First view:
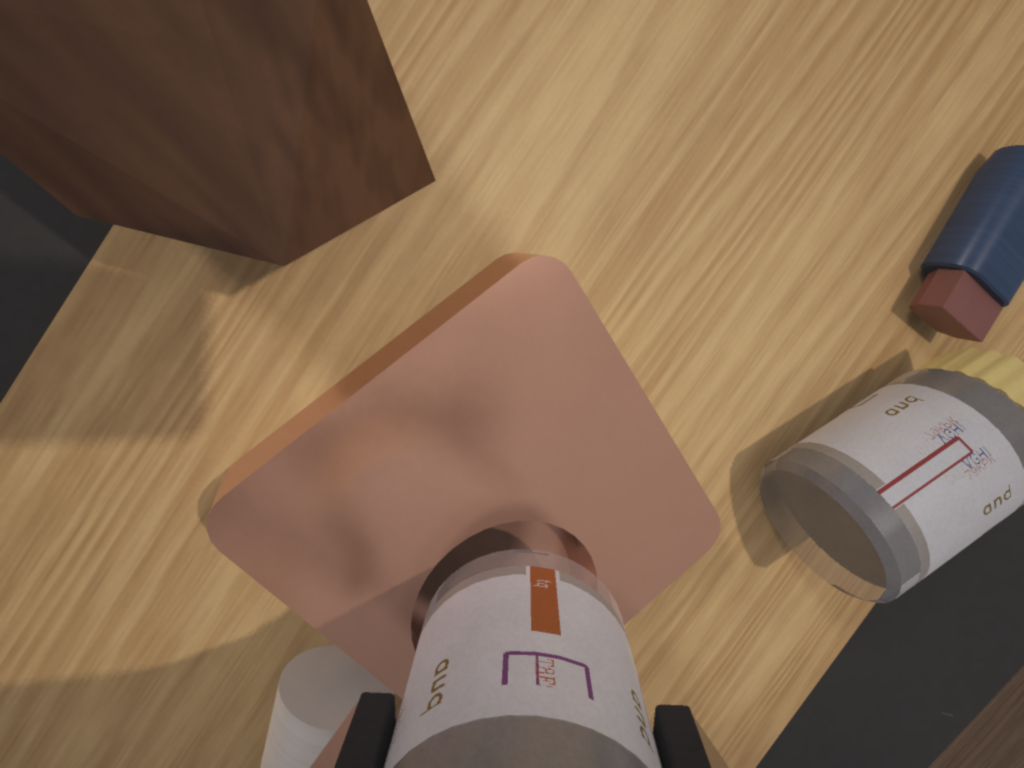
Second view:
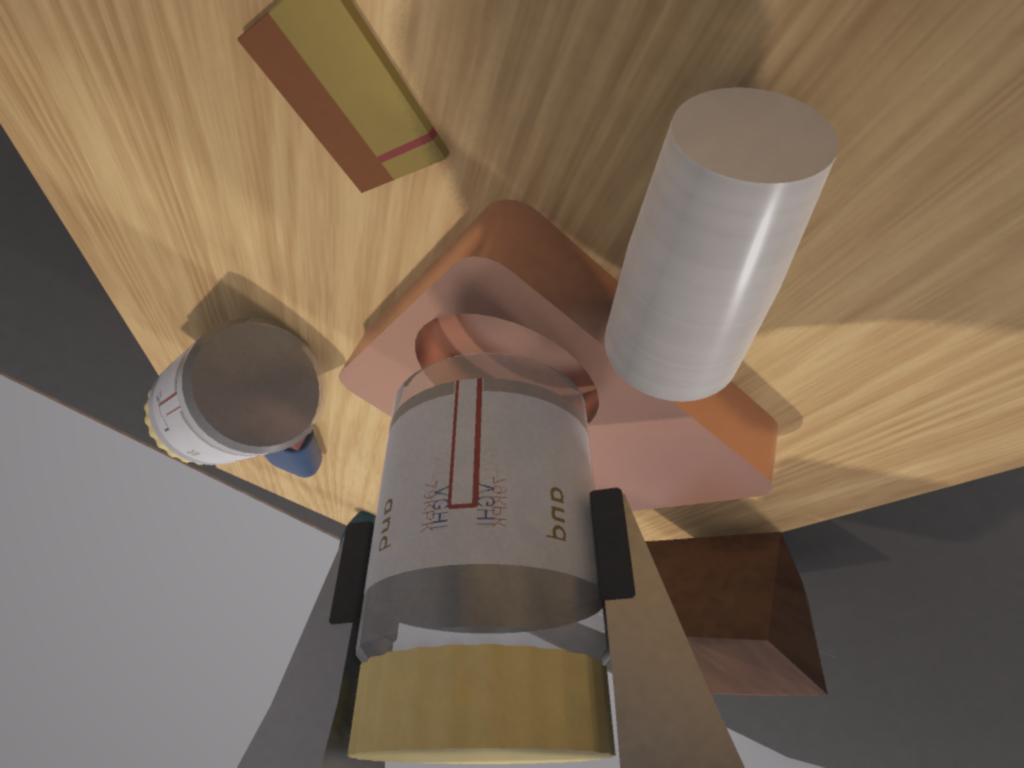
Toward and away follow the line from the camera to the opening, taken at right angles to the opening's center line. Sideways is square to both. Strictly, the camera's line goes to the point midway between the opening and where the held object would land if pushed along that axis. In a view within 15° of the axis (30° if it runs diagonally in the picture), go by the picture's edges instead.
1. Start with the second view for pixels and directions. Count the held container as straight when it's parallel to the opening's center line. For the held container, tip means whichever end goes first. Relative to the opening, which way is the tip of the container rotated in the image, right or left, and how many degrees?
Left, 18 degrees

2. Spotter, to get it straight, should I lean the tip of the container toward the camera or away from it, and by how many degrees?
Toward the camera, 10°
